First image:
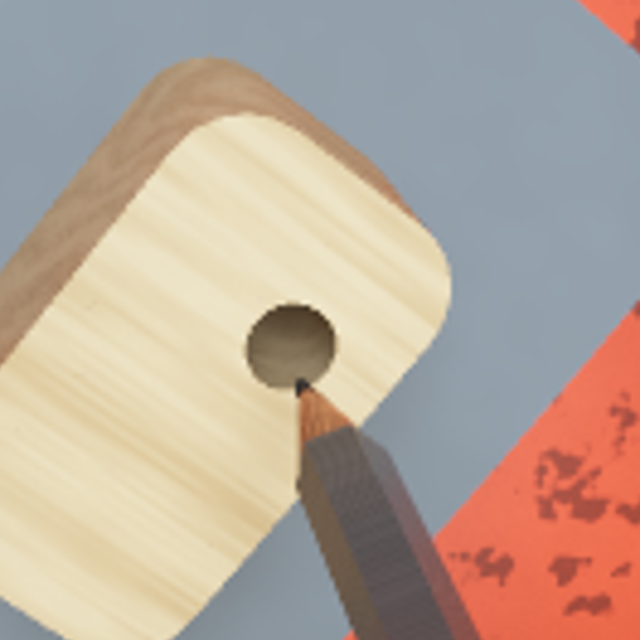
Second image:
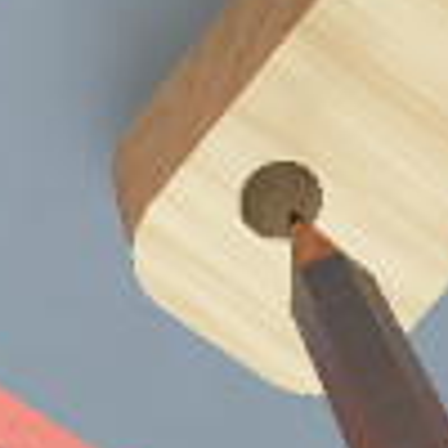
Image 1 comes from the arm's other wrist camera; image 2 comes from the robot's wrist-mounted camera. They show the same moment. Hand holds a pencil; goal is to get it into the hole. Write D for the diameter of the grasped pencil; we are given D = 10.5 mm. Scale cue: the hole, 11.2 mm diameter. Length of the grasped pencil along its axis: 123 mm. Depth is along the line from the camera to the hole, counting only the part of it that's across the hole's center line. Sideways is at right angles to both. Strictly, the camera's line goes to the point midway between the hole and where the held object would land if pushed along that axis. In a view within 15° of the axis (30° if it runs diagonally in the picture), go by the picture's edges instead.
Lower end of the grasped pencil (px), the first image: (301, 382)
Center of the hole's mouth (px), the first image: (291, 347)
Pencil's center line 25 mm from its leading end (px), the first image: (344, 475)
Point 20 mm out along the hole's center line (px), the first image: (323, 414)
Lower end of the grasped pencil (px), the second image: (293, 214)
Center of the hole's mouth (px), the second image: (280, 200)
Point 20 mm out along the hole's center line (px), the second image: (310, 263)
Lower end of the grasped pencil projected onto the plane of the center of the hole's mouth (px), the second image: (282, 191)
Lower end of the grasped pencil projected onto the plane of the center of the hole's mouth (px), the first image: (289, 357)
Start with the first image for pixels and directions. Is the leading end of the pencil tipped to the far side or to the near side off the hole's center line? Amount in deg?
0.5° to the near side
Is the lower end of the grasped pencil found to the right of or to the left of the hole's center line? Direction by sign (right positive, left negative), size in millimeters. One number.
-0.7
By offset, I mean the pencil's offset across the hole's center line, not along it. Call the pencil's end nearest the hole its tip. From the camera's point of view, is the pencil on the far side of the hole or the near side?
The far side
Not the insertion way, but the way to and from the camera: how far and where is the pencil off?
1.0 mm too far from the camera
